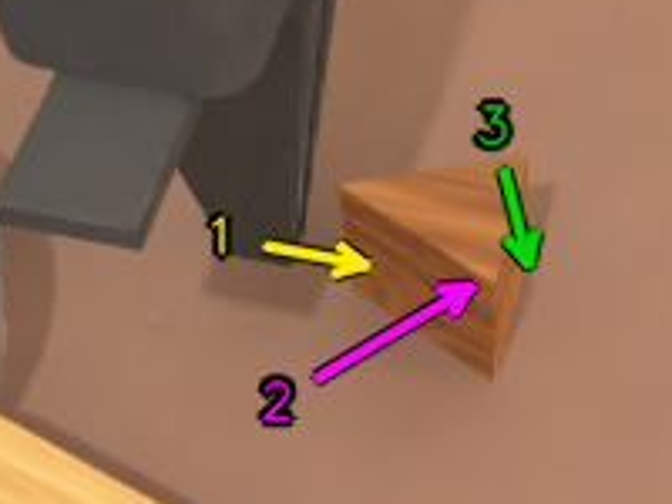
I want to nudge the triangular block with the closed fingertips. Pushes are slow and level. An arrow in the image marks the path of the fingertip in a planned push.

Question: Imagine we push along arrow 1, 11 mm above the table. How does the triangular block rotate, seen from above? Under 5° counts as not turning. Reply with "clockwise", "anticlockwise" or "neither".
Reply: neither

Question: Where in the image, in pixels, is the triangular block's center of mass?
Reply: (455, 260)

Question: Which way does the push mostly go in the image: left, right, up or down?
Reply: right
